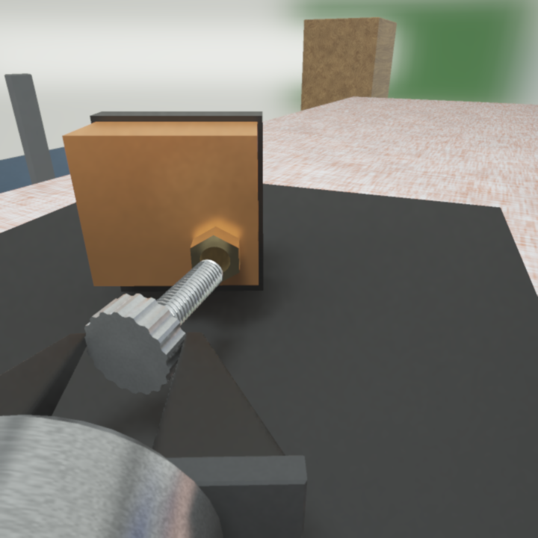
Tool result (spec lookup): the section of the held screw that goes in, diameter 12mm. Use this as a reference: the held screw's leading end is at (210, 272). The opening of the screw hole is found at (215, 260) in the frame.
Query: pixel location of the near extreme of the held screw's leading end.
(212, 260)
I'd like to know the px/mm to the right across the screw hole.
2.4
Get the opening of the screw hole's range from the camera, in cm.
17.9 cm
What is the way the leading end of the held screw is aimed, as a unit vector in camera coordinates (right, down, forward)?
[0.33, -0.42, 0.84]
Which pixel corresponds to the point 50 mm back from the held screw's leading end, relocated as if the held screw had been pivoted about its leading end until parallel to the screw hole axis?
(192, 351)
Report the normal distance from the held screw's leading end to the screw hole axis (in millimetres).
0.9 mm
